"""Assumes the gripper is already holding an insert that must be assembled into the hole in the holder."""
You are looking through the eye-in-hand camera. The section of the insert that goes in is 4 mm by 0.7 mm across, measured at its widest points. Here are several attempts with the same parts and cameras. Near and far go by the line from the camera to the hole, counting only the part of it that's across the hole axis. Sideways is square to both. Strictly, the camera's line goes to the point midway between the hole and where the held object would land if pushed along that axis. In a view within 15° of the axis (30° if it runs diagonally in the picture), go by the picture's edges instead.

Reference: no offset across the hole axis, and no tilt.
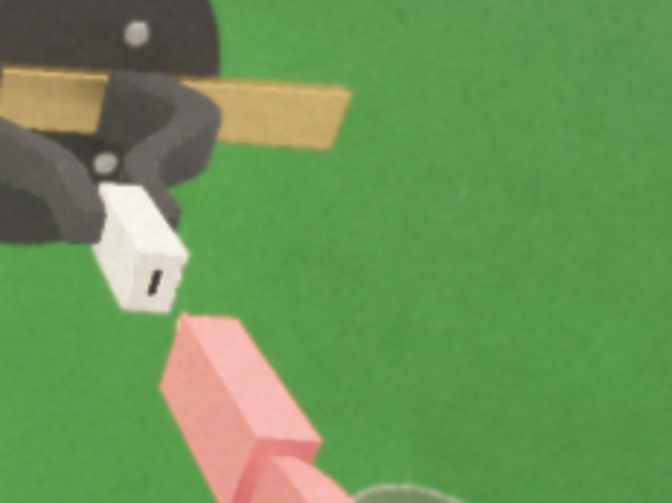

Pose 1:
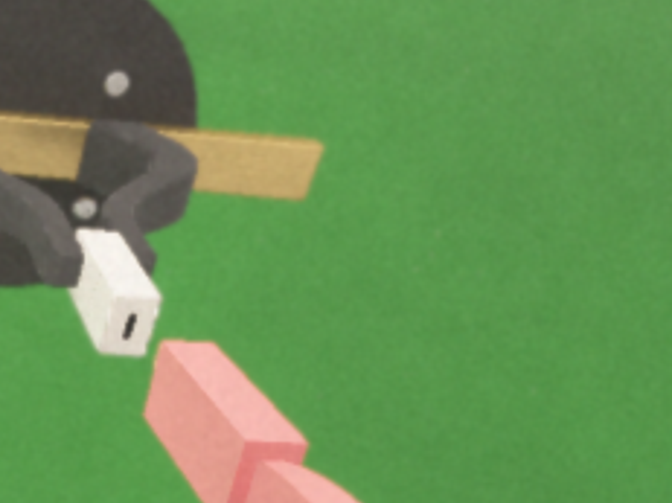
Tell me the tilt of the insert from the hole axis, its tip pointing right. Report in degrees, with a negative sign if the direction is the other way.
-5

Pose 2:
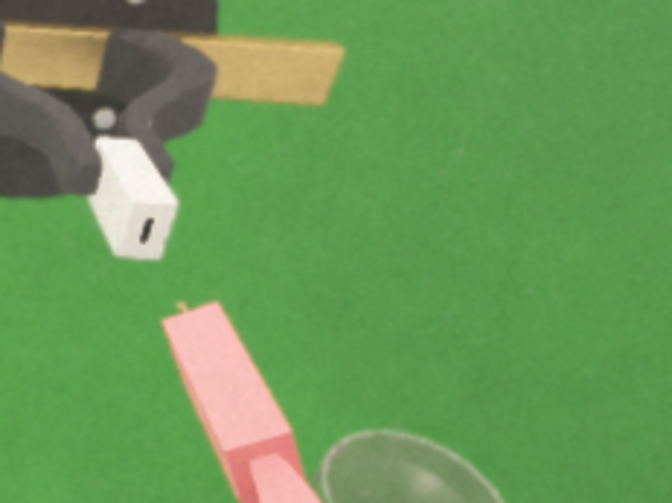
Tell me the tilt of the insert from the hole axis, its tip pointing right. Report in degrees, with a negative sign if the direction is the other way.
1

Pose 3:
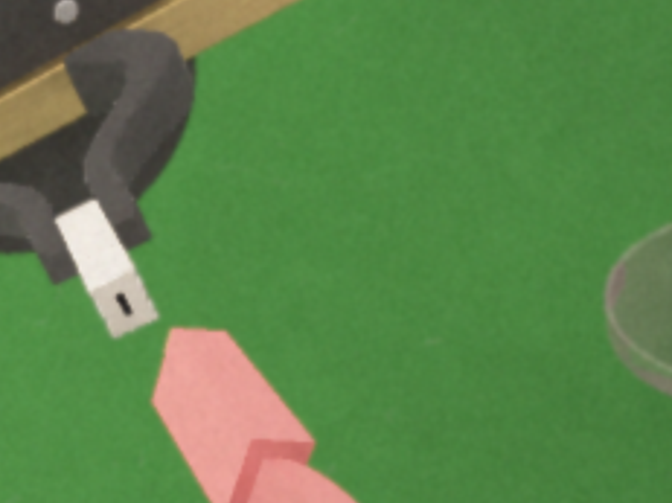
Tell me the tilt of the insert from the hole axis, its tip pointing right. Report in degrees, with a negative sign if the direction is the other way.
-3

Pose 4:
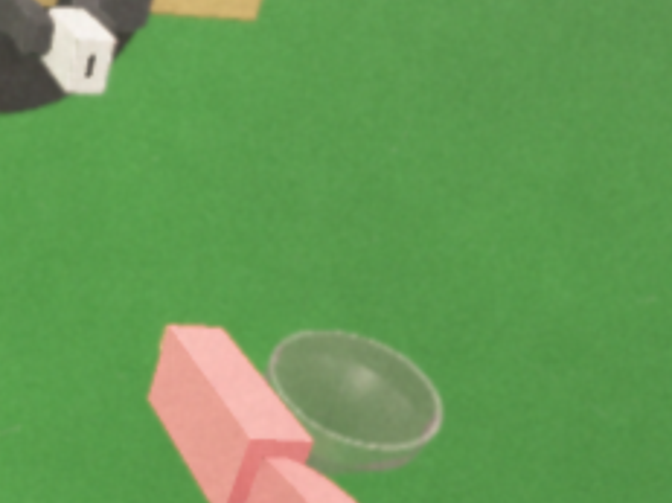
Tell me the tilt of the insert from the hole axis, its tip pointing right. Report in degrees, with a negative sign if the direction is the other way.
-1
